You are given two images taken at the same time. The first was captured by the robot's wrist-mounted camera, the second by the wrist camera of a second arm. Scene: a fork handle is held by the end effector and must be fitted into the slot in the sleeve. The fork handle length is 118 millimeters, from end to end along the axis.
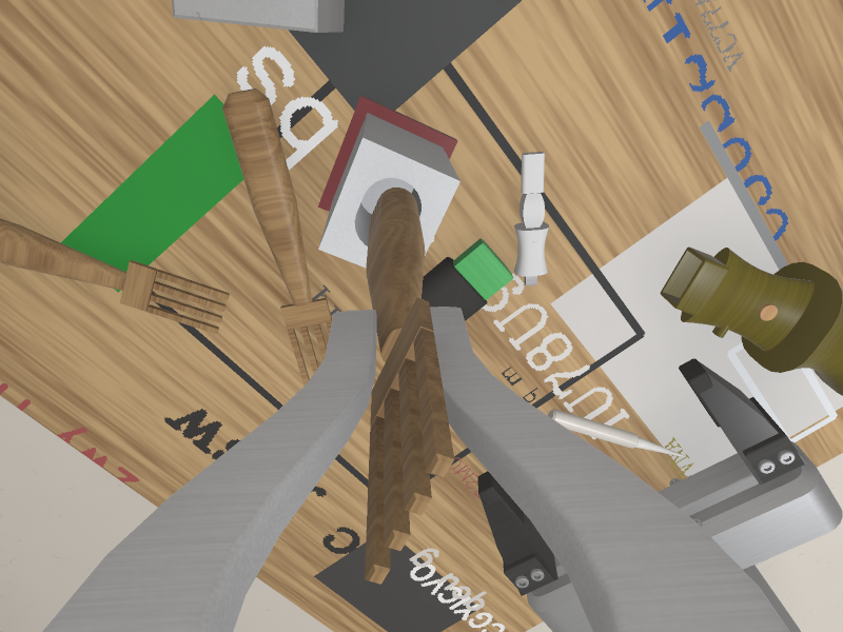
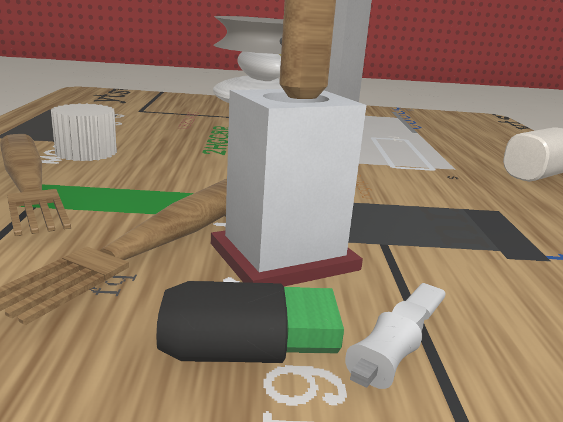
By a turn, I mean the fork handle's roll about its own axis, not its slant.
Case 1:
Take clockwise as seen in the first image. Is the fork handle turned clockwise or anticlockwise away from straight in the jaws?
Clockwise

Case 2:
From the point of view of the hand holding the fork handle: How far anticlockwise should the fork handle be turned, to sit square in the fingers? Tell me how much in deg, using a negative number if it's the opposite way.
26
